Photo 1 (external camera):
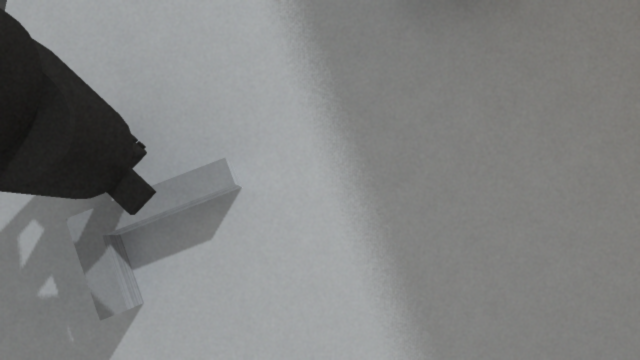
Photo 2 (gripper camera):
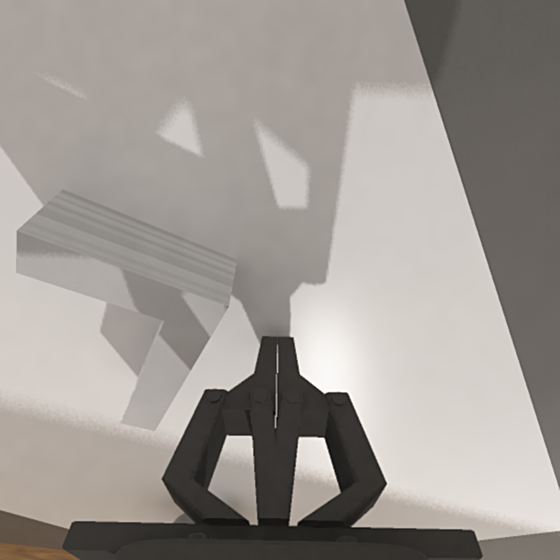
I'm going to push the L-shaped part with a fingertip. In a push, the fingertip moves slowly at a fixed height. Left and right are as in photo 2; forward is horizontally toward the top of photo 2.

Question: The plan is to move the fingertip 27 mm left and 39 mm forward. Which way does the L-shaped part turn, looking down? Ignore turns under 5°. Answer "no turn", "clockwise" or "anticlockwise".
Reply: anticlockwise
